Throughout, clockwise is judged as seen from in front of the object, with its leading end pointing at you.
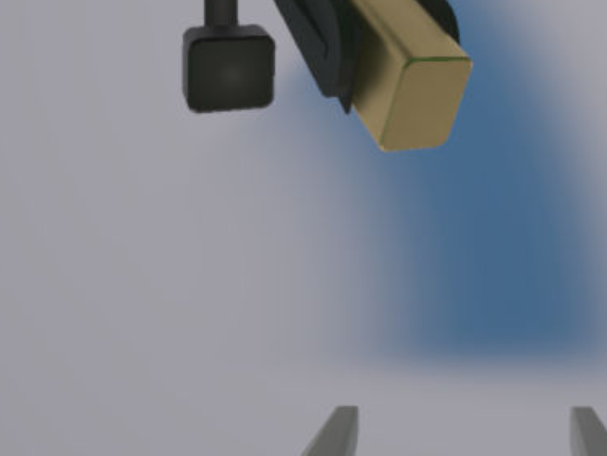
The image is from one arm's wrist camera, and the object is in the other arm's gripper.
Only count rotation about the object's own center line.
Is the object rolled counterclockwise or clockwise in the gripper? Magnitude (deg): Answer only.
Clockwise, 6°
